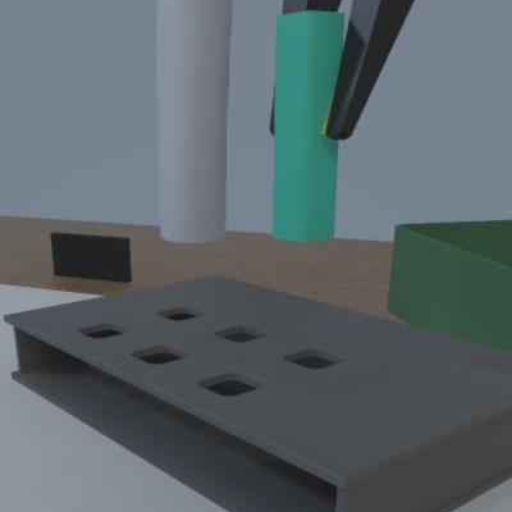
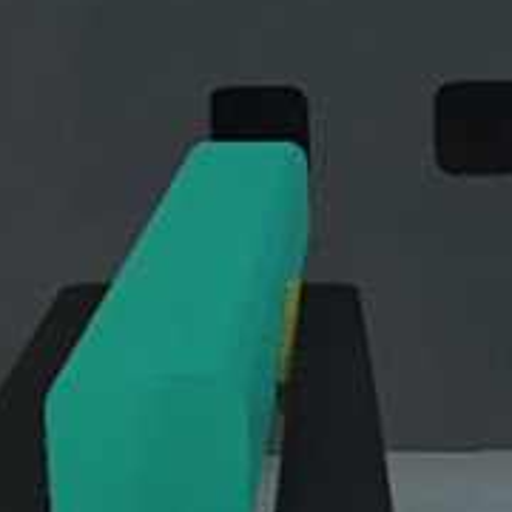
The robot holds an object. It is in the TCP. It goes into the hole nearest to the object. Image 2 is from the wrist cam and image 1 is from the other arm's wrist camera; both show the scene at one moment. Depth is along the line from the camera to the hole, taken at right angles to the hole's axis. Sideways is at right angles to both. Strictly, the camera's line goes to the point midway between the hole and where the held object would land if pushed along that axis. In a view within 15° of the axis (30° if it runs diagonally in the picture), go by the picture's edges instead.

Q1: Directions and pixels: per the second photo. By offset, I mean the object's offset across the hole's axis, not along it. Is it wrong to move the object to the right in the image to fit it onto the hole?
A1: Yes
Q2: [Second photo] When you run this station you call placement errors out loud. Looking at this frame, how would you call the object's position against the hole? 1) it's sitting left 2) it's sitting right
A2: 2
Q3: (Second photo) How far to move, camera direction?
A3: 6 mm away from the camera.
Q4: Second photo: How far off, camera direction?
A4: 6 mm too close to the camera.
